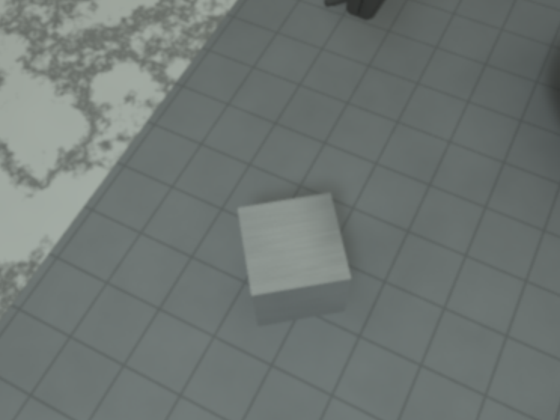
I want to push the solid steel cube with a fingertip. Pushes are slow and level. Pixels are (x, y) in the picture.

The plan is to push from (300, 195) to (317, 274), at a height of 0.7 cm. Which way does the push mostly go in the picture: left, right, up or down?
down

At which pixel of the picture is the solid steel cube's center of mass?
(293, 261)

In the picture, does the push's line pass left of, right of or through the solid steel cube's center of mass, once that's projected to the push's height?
Right of it

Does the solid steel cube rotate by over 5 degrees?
Yes
